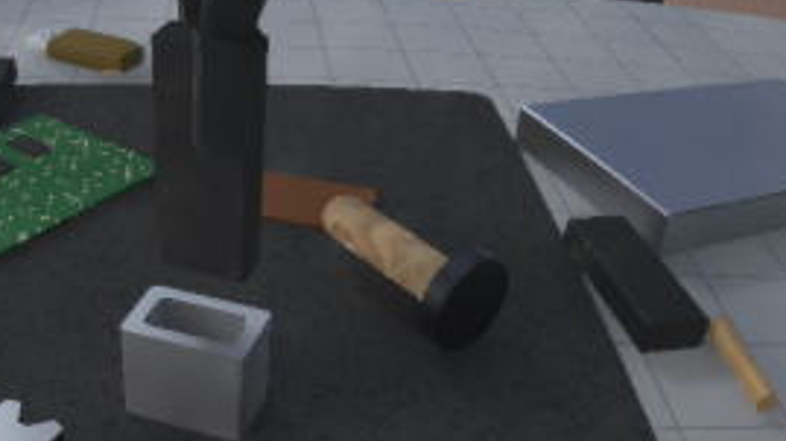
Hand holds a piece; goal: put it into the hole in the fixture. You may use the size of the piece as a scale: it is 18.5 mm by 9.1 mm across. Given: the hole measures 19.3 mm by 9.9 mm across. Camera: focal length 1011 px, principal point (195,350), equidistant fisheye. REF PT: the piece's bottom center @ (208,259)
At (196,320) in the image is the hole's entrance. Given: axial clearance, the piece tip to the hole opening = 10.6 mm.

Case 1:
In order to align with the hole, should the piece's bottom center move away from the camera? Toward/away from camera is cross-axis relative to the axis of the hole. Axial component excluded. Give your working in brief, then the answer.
Bottom at (208,259), hole at (196,320)
Gap along the axis ≈ 10.6 mm
Pushed straight in, it lands at (208,304)
Its miss has a component of 15.3 px away from the camera
Scale that way ≈ 3.0 px/mm
Offset = 15.3 / 3.0 = 5.1 mm
=> no
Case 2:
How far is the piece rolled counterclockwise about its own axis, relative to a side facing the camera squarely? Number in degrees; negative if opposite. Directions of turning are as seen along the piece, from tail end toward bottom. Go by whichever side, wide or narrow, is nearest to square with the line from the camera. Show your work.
Across its bottom, its midline runs from (164,248) to (253,271)
Square to the camera, that would run from (160,259) to (256,260)
So it's rolled about 23° clockwise
=> -23
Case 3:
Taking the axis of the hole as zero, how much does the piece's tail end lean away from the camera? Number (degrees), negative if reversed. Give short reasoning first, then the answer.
If it were straight, the piece would be seen about 57° from end-on
It's seen about 54° from end-on
Its tail end leans 57 - 54 = 3° towards the camera, so its bottom points away from the camera
=> -3
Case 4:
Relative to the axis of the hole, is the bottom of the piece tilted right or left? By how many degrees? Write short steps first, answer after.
Bottom at (208,259)
20 mm back along its center line: (209,170)
If it were straight, that would be at (208,167)
The difference has a component of 0.2 px right
At about 5.53 px/mm, that's 0.2 / 5.53 = 0.0 mm
Its tail end leans asin(0.0 / 20) = 0° that way
=> 0°
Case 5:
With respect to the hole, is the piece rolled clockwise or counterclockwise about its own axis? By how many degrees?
clockwise, 1°
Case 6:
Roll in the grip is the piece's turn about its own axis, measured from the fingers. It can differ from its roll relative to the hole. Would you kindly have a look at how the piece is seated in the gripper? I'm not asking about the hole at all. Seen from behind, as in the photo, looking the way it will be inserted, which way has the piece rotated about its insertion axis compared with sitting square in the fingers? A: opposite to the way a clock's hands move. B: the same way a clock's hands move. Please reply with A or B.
B
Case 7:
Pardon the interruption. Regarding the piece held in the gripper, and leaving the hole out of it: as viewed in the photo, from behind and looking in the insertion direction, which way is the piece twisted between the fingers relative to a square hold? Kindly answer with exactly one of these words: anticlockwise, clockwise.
clockwise
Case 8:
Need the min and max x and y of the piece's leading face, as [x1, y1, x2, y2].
[154, 236, 262, 284]
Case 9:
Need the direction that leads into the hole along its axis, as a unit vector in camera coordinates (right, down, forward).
[0.00, 0.79, 0.62]
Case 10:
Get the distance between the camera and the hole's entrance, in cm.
19.6 cm
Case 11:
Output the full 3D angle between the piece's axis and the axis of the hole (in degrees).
3°
